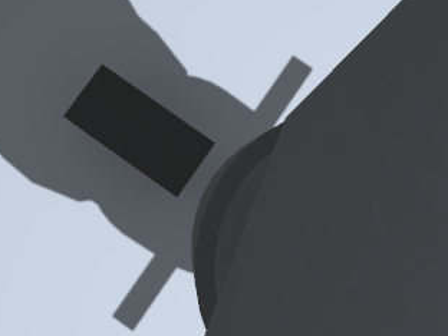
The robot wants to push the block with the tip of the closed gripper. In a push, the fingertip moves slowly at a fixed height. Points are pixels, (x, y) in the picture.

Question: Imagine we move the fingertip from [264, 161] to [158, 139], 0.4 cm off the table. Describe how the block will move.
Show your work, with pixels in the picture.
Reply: In the picture, it goes mostly left.
The center of mass is at [142, 133].
The push's line passes through the center of mass.
Pushing left, through the center of mass, slides it with almost no turn.
Answer: It slides along with almost no turn.
